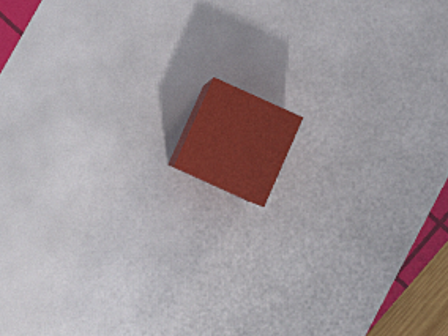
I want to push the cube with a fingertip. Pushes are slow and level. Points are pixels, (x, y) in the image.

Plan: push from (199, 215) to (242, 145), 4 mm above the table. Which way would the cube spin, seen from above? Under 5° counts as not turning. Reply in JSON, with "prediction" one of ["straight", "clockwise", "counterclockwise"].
{"prediction": "counterclockwise"}

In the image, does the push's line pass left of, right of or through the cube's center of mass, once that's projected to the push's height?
Right of it

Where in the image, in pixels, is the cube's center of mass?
(231, 142)

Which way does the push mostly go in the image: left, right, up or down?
up
